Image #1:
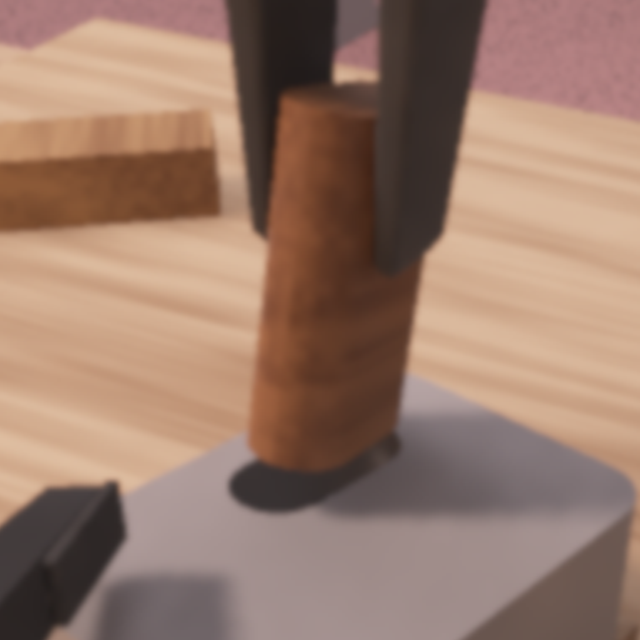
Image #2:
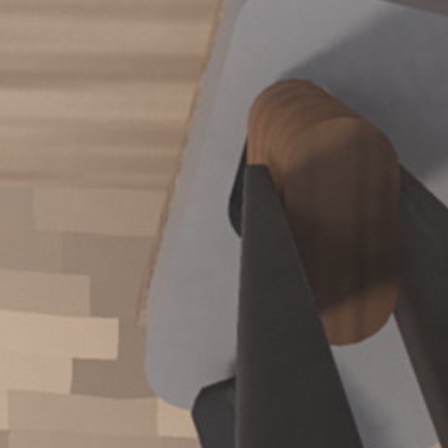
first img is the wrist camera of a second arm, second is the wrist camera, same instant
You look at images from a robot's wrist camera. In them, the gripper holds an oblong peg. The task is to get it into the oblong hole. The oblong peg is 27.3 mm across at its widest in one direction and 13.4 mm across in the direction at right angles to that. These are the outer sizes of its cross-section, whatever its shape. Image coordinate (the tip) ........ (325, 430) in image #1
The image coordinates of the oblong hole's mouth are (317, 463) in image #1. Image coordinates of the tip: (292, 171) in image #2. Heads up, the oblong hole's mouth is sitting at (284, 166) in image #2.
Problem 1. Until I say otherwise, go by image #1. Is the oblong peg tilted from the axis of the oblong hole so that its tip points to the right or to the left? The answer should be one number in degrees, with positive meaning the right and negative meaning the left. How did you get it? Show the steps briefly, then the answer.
Tip at (325, 430)
30 mm back along its center line: (355, 212)
If it were straight, that would be at (323, 220)
The difference has a component of 32.7 px to the right
At about 8.23 px/mm, that's 32.7 / 8.23 = 4.0 mm
Its rear end leans asin(4.0 / 30) = 8° that way, so its tip points to the left
So: -8
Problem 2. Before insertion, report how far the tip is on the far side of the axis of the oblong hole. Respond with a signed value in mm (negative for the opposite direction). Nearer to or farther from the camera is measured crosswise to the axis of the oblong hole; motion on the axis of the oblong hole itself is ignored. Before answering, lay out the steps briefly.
Image #1: tip at (325, 430), oblong hole at (317, 463)
Image #2: tip at (292, 171), oblong hole at (284, 166)
Let g be the gap along the axis, d the offset away from image #1's camera, and s the offset to the right in image #1
s ≈ 1.2 mm
In image #1 it looks 4.4 mm out along the axis: 0.83 g + 0.55 d = 4.4
In image #2 it looks 0.9 mm out along the axis: 0.34 g - 0.89 d - 0.29 s = 0.9
Solving: g = 5.0 mm, d = 0.5 mm
So: 0.5
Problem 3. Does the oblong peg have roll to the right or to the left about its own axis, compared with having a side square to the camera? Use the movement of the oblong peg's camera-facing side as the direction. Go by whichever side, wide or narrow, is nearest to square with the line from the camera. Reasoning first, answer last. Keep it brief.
Across its tip, its midline runs from (282, 415) to (369, 446)
Square to the camera, that would run from (275, 423) to (375, 437)
So it's rolled about 27° to the left
So: Left
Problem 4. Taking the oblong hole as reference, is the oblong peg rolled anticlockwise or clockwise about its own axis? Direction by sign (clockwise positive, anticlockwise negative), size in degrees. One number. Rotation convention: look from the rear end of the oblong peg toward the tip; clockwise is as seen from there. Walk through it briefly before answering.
Across its tip, its midline runs from (282, 415) to (369, 446)
Matched to the oblong hole, that would run from (290, 412) to (362, 449)
So it's rolled about 14° anticlockwise
So: -14
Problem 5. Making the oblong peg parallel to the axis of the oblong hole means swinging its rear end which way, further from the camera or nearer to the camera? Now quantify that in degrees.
Nearer, 7 deg
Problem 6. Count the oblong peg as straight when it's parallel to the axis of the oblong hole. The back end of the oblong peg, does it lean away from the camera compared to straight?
Yes
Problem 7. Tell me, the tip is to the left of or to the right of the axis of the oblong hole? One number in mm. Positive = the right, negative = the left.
1.2
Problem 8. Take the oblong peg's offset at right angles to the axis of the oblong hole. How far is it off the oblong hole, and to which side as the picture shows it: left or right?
1.2 mm to the right
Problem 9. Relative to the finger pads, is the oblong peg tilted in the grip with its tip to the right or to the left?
Left
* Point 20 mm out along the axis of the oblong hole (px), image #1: (315, 331)
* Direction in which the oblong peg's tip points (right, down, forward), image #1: [-0.18, 0.88, 0.44]
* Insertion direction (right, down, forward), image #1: [-0.07, 0.82, 0.57]
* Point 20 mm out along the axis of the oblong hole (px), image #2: (295, 215)
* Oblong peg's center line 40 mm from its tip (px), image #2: (336, 226)
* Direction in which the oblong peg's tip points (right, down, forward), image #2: [-0.03, -0.19, 0.98]
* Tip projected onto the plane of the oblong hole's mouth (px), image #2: (290, 160)
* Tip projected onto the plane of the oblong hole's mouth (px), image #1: (326, 461)
